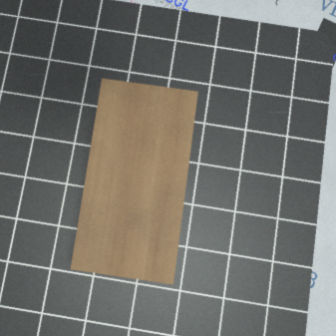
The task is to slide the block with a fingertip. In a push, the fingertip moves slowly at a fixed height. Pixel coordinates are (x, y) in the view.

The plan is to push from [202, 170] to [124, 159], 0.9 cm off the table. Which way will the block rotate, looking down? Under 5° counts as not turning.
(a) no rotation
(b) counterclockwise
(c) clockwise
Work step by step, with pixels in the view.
In the view, it goes mostly left.
The center of mass is at [135, 187]. Projected to the push's height, it's at [135, 192].
The push's line passes above the center of mass.
Pushing left, above the center of mass, turns it counterclockwise.
Answer: b
